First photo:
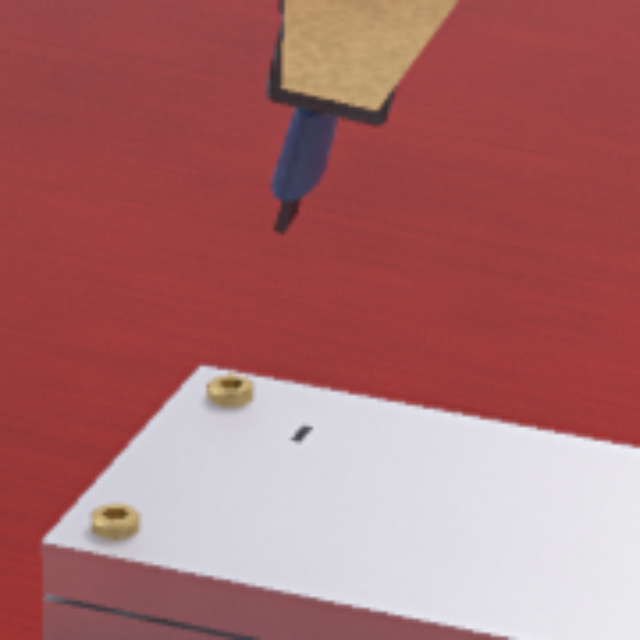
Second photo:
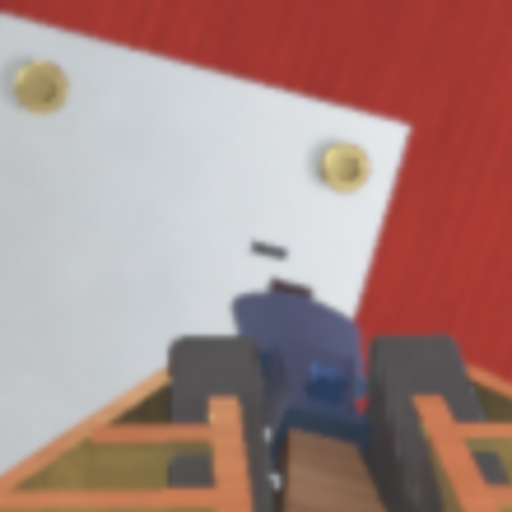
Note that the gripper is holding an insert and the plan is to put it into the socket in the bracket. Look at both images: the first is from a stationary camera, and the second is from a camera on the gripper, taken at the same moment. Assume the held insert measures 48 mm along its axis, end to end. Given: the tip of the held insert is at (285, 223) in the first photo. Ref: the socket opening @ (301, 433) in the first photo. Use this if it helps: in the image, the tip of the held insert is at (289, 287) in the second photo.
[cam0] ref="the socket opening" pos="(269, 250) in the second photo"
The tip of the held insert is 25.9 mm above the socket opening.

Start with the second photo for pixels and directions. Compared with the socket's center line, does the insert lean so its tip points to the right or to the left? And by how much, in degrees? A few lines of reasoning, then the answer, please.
Tip at (289, 287)
30 mm back along its center line: (321, 475)
If it were straight, that would be at (427, 378)
The difference has a component of 95.1 px to the left
At about 14.76 px/mm, that's 95.1 / 14.76 = 6.4 mm
Its back end leans asin(6.4 / 30) = 12° that way, so its tip points to the right
Answer: 12 degrees right
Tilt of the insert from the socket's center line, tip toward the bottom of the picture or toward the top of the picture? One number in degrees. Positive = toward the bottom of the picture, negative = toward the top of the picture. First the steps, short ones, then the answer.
Tip at (289, 287)
30 mm back along its center line: (321, 475)
If it were straight, that would be at (427, 378)
The difference has a component of 97.2 px toward the bottom of the picture
At about 14.92 px/mm, that's 97.2 / 14.92 = 6.5 mm
Its back end leans asin(6.5 / 30) = 13° that way, so its tip points toward the top of the picture
Answer: -13
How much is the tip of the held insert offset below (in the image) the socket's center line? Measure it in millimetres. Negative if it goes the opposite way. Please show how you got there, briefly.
Tip at (289, 287), socket at (269, 250)
Gap along the axis ≈ 25.9 mm
Pushed straight in, it lands at (211, 235)
Its miss has a component of 17.5 px toward the top of the picture
Scale that way ≈ 10.04 px/mm
Offset = 17.5 / 10.04 = 1.7 mm
Answer: -1.7
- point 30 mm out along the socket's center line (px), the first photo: (309, 161)
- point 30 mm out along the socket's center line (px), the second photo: (374, 314)
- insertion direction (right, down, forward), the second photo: [-0.22, -0.23, 0.95]
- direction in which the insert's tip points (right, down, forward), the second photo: [0.00, -0.44, 0.90]
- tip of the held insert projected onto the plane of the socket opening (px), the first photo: (279, 459)
